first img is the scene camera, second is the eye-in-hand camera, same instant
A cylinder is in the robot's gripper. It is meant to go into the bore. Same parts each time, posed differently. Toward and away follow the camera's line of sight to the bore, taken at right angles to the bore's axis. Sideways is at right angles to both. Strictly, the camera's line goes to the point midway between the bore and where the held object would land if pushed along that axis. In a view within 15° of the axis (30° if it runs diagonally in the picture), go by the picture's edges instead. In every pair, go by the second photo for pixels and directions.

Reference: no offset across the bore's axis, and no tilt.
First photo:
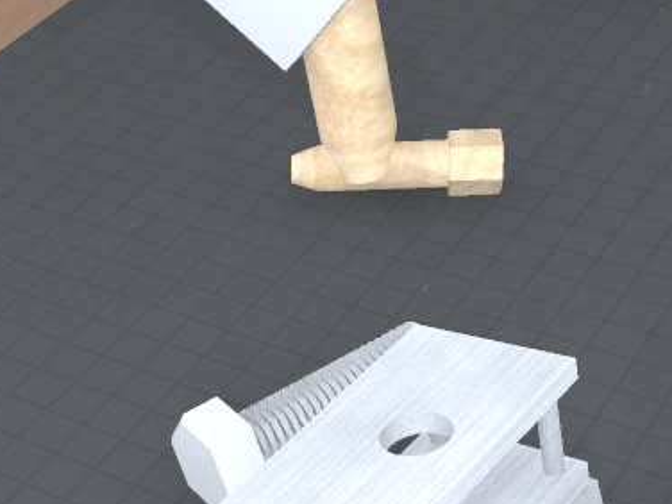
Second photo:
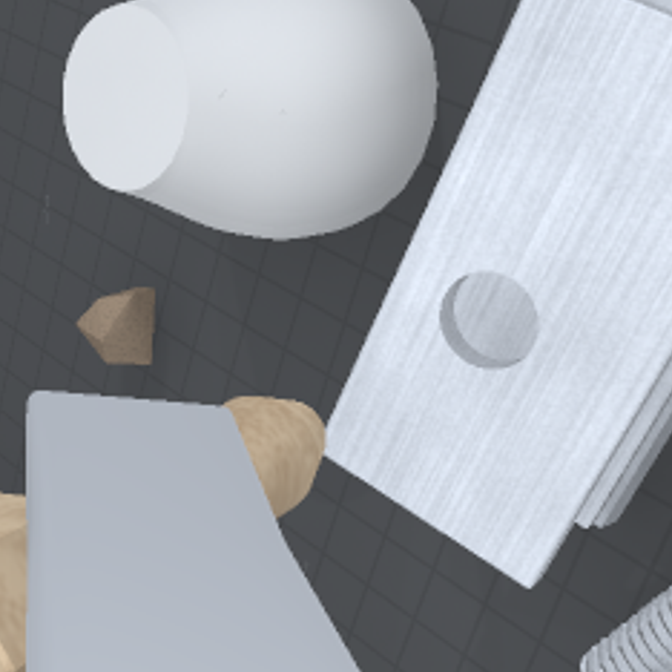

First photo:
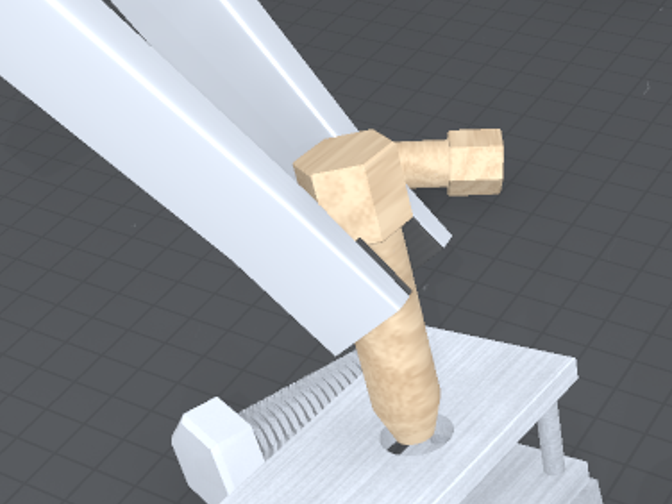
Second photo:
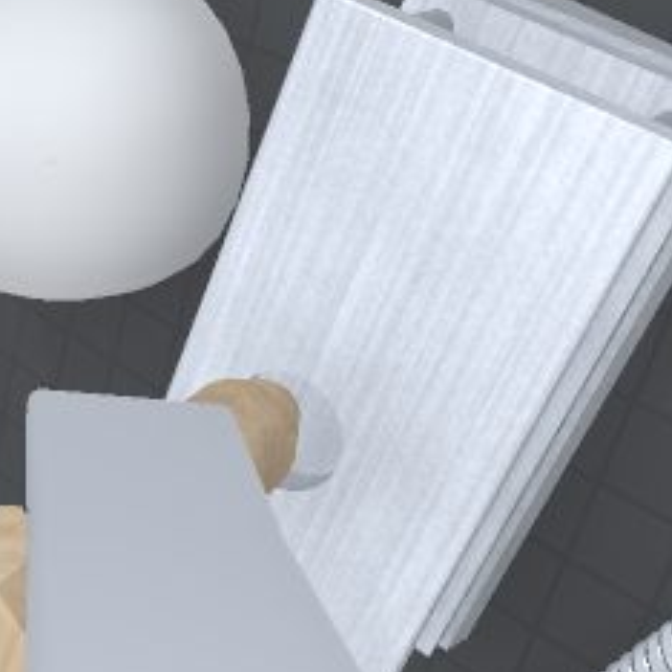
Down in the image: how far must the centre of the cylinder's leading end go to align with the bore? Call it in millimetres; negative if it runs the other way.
3.3

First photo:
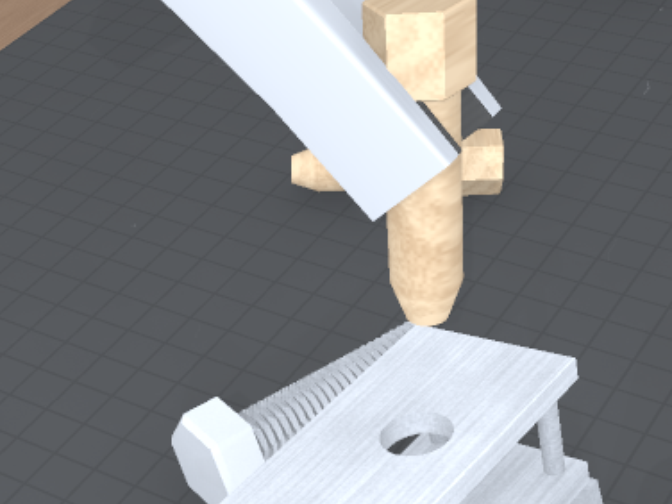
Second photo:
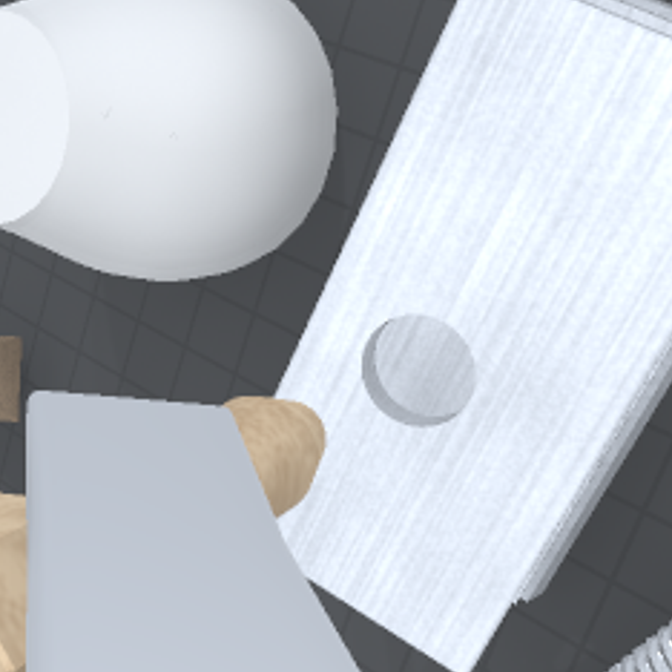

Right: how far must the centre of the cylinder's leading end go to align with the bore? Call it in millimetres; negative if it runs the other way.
6.3

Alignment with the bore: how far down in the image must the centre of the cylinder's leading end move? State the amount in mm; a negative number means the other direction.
-2.3

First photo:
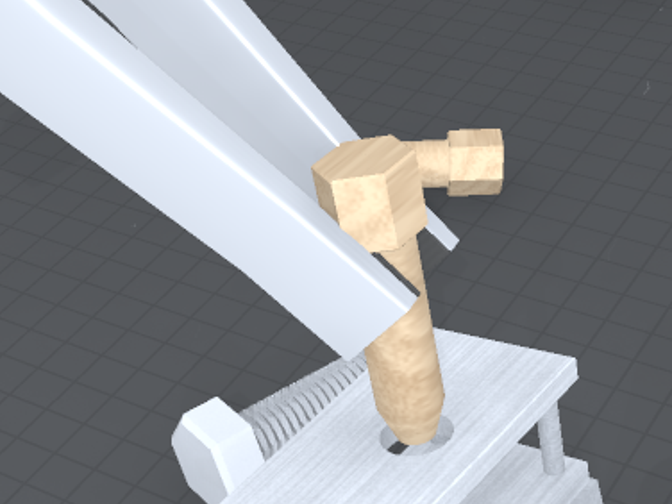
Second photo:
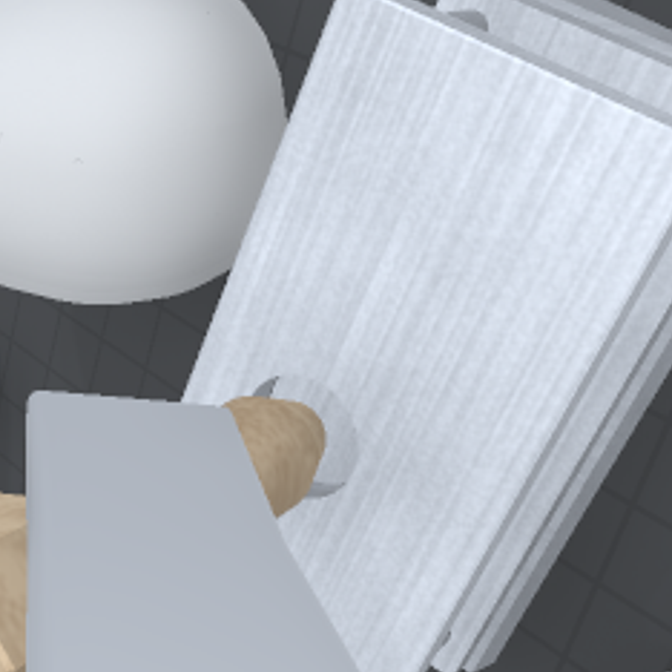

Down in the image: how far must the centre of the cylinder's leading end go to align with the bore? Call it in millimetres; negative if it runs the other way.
0.6

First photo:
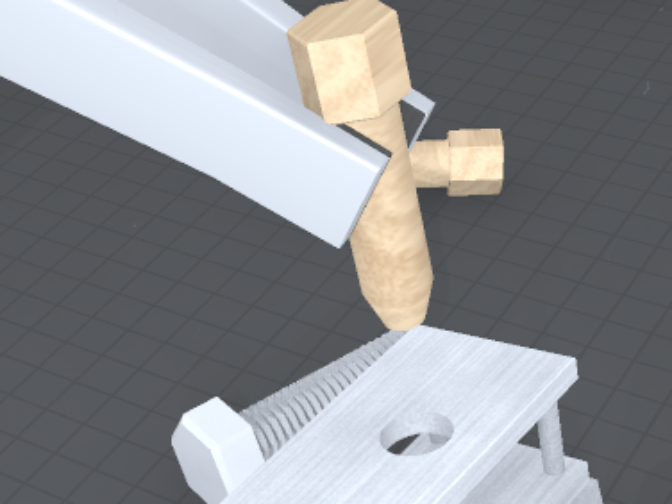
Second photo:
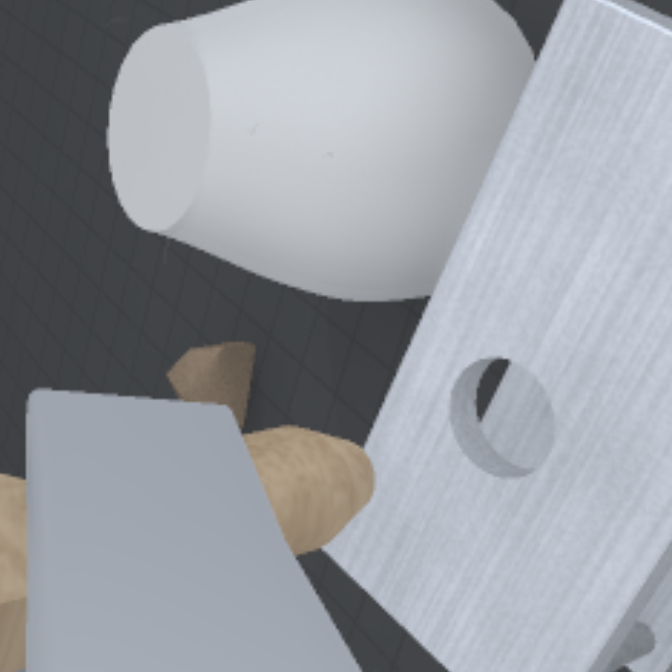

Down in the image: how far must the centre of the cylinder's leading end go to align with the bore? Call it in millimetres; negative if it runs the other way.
-1.4

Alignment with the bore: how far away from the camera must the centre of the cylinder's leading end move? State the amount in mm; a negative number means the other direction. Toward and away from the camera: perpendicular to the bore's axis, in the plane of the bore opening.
-2.4

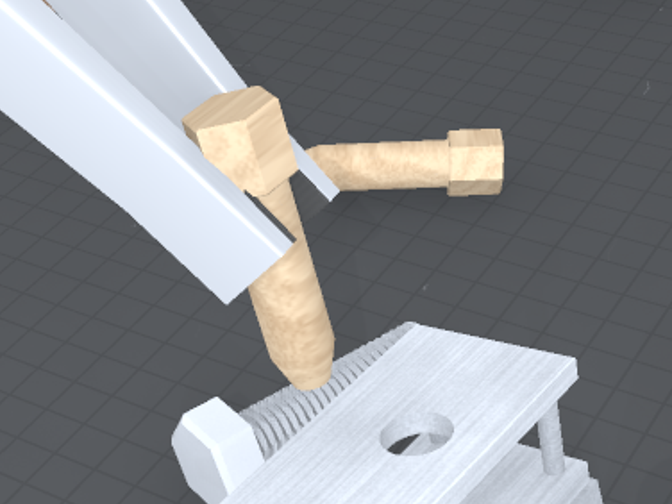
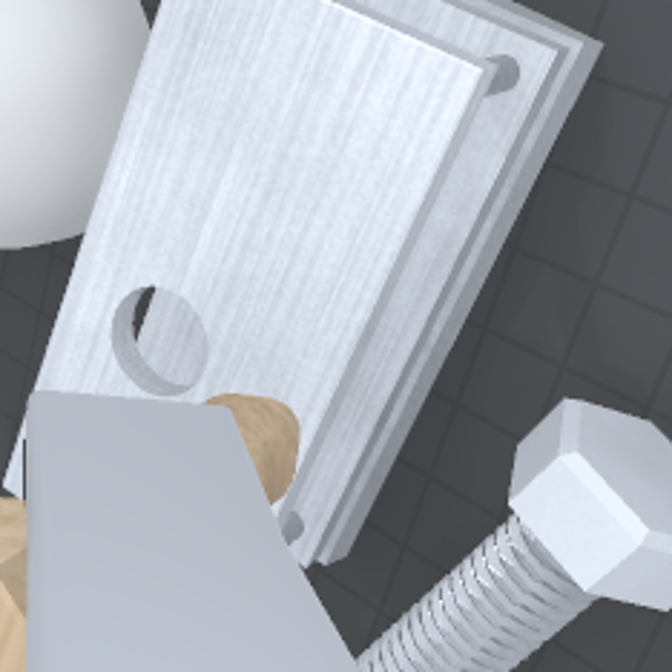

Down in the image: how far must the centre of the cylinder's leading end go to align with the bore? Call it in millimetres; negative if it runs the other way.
-17.3

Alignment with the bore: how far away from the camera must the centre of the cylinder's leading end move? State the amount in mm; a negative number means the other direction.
16.3
